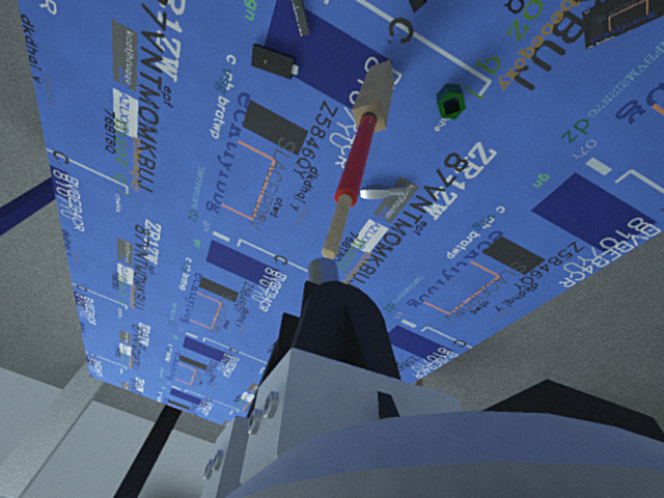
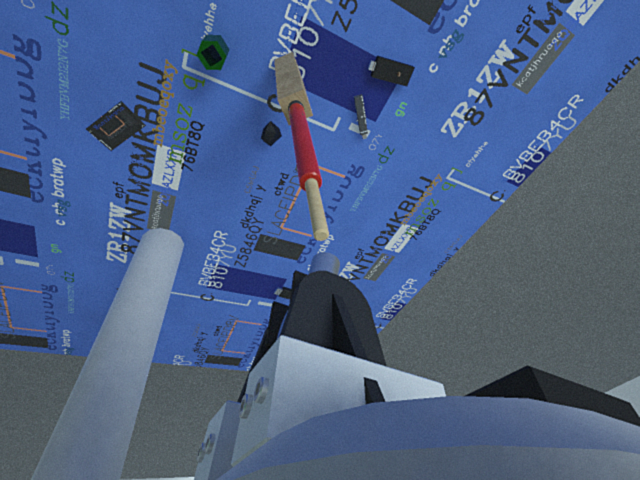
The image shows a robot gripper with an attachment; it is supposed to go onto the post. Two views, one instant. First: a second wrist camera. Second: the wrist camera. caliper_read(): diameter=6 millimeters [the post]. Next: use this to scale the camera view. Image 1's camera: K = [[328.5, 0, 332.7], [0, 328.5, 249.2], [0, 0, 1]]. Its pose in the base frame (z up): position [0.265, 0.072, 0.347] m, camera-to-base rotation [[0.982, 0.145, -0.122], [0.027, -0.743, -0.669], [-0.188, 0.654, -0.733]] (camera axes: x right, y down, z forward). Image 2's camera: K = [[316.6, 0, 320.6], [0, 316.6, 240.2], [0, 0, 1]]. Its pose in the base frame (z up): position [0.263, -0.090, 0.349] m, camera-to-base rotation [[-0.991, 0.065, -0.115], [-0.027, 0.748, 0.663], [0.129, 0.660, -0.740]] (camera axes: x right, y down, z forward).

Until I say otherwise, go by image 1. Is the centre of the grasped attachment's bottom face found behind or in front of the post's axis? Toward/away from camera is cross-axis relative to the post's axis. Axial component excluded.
in front
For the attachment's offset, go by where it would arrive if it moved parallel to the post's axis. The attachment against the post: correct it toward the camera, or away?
away
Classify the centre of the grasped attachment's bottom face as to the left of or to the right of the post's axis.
left
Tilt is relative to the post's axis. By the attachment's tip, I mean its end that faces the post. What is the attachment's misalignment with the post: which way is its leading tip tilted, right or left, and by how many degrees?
Left, 17 degrees
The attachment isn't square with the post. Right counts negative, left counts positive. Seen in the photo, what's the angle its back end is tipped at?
-17°
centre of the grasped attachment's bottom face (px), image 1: (322,267)
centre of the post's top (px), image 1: (329,254)
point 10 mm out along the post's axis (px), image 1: (323,273)
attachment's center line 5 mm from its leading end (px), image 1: (323,278)
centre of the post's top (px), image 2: (321,236)
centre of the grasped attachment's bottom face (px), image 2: (325,262)
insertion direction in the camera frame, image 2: [-0.13, -0.66, 0.74]
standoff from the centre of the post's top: 10.6 mm
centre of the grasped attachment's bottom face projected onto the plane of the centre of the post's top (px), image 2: (322,243)
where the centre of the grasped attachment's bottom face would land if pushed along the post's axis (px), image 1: (328,247)
